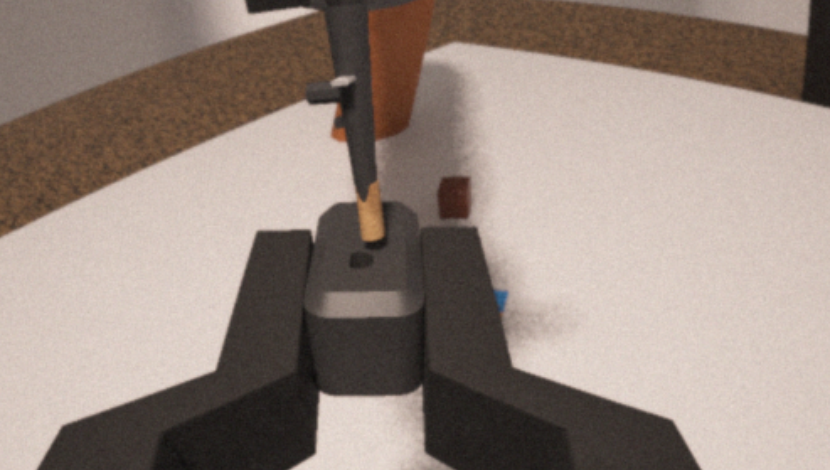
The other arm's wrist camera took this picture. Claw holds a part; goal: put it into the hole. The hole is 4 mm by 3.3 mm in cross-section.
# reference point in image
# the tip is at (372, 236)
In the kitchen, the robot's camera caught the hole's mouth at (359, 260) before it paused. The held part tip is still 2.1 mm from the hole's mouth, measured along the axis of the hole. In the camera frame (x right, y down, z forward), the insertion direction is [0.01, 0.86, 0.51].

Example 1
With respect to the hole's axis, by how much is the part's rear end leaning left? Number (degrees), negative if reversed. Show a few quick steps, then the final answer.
Tip at (372, 236)
30 mm back along its center line: (346, 10)
If it were straight, that would be at (364, 14)
The difference has a component of 18.3 px left
At about 8.32 px/mm, that's 18.3 / 8.32 = 2.2 mm
Its rear end leans asin(2.2 / 30) = 4° that way, so its tip points right
Answer: 4
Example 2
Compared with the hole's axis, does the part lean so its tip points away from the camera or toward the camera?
toward
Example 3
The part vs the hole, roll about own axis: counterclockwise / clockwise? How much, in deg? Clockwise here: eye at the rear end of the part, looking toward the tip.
14° clockwise
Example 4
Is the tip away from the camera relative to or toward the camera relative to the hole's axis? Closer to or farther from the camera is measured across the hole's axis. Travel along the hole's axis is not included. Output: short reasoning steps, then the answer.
Tip at (372, 236), hole at (359, 260)
Gap along the axis ≈ 2.1 mm
Pushed straight in, it lands at (372, 249)
Its miss has a component of 10.5 px away from the camera
Scale that way ≈ 4.02 px/mm
Offset = 10.5 / 4.02 = 2.6 mm
Answer: away
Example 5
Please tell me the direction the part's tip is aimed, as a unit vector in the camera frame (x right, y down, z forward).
[0.10, 0.94, 0.34]
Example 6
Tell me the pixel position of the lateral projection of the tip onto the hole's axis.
(358, 247)
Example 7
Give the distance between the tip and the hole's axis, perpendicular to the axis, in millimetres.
3.2
